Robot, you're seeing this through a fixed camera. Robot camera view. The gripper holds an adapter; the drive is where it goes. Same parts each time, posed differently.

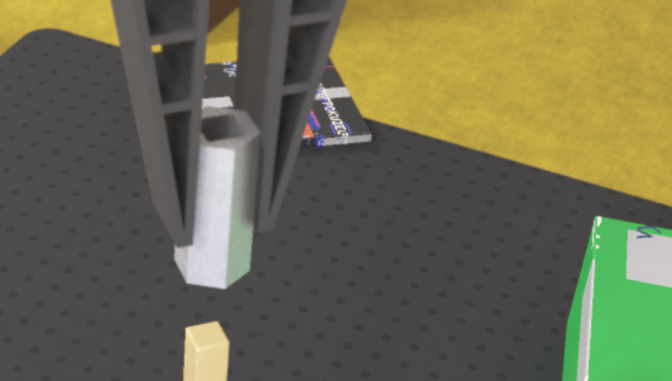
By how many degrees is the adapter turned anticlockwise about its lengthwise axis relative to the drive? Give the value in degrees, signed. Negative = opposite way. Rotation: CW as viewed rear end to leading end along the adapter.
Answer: 0

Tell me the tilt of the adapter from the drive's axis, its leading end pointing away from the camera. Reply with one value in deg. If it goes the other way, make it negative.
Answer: 0

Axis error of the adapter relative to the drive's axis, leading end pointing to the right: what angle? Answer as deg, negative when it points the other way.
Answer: 0
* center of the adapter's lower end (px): (211, 266)

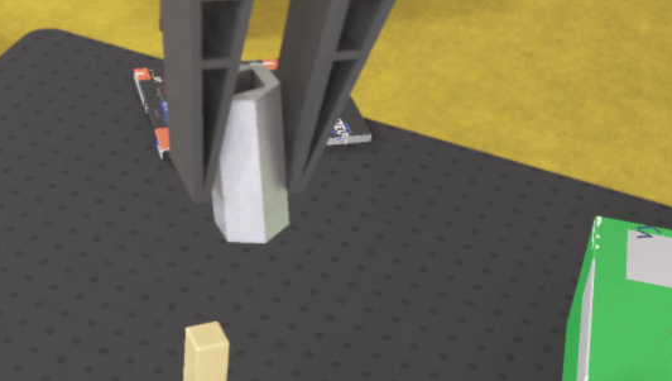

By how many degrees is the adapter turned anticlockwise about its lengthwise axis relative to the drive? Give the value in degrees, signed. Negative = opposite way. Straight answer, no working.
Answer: 0

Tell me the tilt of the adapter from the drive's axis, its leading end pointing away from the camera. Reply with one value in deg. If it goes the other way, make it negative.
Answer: -1

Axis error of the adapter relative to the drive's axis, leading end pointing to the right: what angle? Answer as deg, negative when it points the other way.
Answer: 8
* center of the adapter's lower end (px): (251, 223)

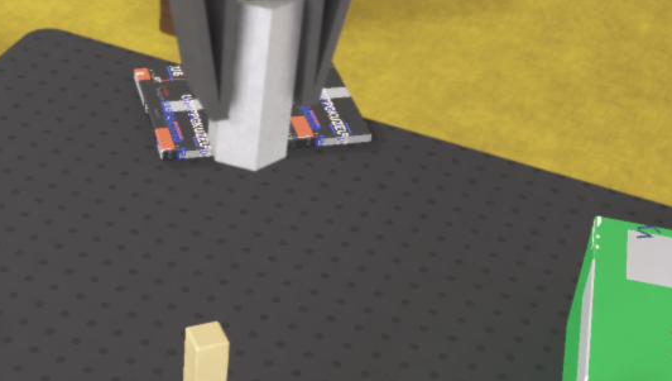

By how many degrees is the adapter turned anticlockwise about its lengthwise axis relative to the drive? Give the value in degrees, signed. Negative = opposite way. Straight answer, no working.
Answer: -9

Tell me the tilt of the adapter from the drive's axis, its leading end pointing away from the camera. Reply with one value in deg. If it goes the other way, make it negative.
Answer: 0

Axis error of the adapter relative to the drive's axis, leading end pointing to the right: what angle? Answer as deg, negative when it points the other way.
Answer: -1
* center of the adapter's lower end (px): (246, 148)

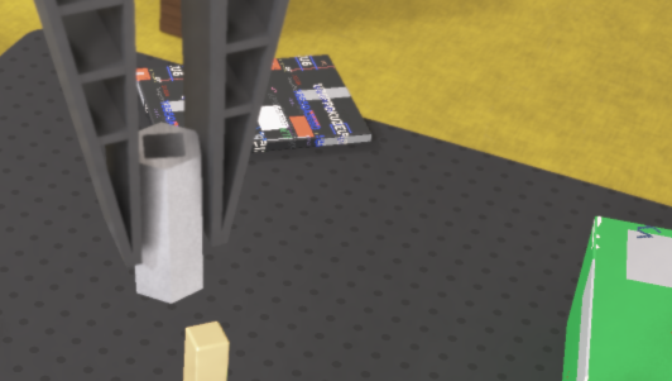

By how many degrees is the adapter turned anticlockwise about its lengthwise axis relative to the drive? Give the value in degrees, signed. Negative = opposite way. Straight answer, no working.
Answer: -15

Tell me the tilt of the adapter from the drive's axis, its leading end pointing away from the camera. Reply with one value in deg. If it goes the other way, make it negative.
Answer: 2

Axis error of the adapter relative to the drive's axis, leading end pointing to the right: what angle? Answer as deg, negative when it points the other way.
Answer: 3
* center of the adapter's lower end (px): (168, 279)

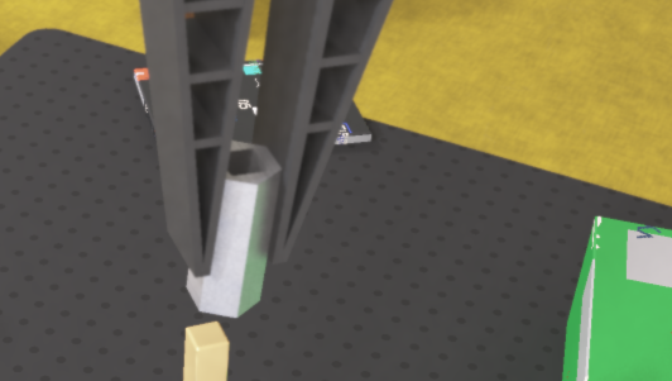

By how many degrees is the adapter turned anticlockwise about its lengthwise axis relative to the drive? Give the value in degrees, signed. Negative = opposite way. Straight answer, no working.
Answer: 1

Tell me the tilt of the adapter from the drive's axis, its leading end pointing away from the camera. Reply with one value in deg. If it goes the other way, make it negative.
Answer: -1

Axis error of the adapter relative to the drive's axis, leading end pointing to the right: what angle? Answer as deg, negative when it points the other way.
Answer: -3
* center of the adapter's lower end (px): (222, 295)
